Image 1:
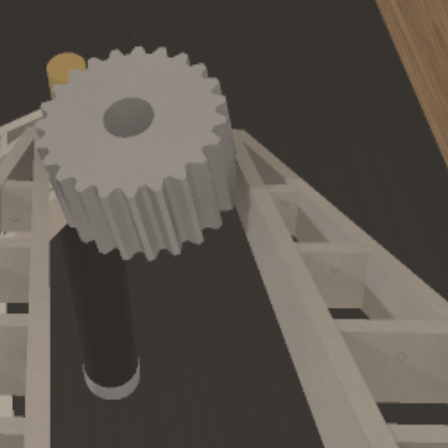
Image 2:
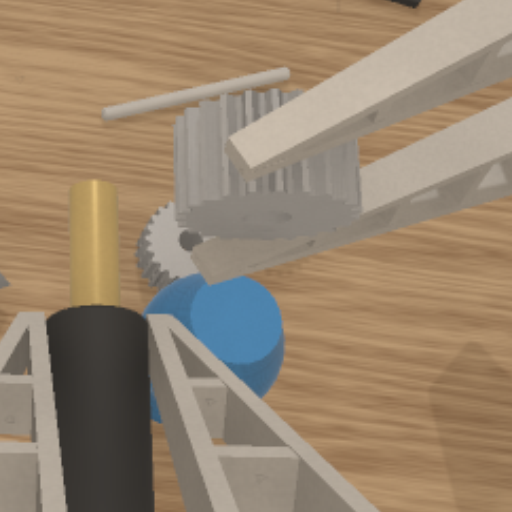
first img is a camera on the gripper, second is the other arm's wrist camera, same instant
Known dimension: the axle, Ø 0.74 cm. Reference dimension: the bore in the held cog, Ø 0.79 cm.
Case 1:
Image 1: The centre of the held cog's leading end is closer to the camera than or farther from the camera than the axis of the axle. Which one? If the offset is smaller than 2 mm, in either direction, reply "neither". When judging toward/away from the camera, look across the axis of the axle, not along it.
closer
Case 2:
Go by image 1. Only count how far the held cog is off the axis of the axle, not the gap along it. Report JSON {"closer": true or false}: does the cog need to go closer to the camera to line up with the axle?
{"closer": false}
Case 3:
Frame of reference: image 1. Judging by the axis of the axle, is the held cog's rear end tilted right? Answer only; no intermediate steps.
no
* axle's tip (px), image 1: x=66, y=66
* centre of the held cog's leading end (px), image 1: x=148, y=181
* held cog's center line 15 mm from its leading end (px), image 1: x=130, y=123
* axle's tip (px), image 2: x=93, y=190
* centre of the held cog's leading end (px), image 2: x=267, y=218
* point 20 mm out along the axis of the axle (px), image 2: x=91, y=77
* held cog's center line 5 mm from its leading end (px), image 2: x=265, y=188
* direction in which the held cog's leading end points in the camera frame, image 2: [-0.02, 0.96, -0.28]
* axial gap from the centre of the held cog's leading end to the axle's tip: 2.2 mm
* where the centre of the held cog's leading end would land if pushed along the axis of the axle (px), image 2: x=268, y=230
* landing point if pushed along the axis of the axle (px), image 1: x=149, y=189
